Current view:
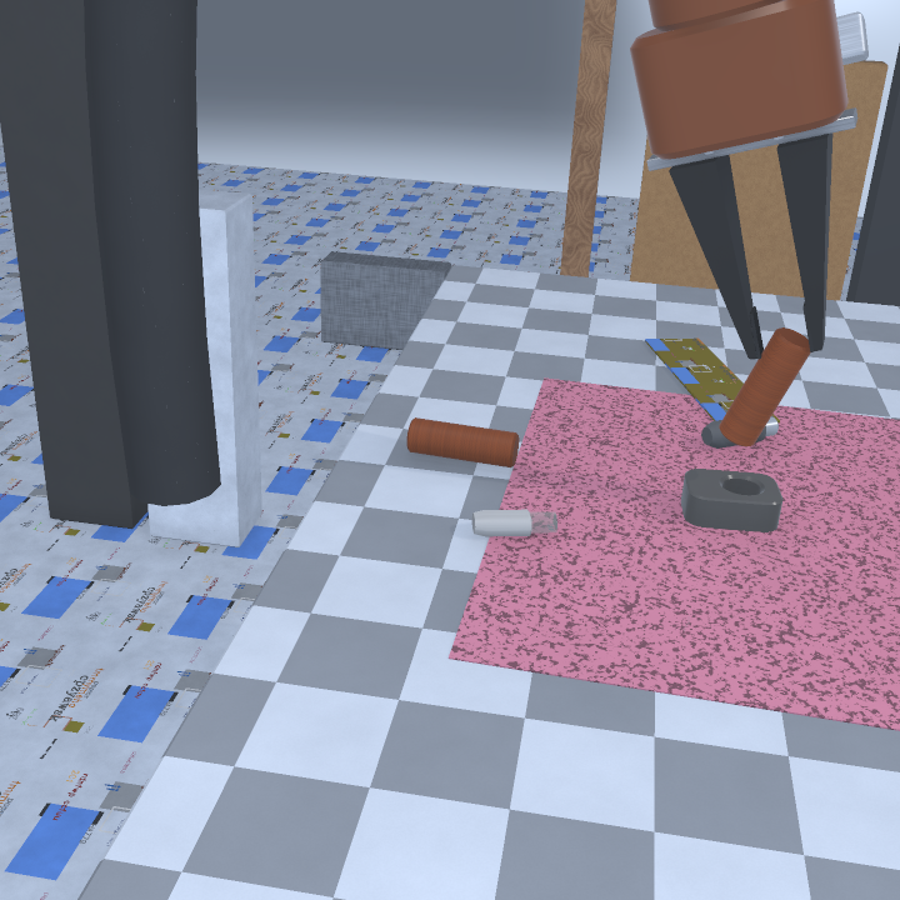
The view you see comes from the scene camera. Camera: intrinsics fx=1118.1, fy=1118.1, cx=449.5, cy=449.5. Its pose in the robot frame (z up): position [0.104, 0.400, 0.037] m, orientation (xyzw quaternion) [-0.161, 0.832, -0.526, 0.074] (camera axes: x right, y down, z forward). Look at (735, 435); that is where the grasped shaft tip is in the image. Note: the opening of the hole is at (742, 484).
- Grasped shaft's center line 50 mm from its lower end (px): (778, 365)
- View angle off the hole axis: 64 degrees
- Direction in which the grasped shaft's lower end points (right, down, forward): [-0.34, 0.78, 0.53]
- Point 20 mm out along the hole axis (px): (747, 454)
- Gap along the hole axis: 29.7 mm
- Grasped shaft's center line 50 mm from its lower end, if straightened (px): (749, 355)
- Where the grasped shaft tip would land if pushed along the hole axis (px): (727, 481)

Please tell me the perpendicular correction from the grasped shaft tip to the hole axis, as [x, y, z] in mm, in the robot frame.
[-8.4, 0.7, 0.0]

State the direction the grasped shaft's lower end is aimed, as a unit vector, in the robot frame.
[0.33, -0.03, -0.94]

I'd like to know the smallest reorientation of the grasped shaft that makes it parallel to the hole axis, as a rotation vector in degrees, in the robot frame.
[2, 19, 0]

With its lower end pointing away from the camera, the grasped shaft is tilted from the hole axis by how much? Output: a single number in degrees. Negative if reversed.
3

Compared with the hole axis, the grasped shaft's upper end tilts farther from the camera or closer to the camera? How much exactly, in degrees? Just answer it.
Closer, 3 degrees

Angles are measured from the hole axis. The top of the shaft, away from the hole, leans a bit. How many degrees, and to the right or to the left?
19° to the right

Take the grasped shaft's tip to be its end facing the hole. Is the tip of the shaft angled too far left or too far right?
Too far left
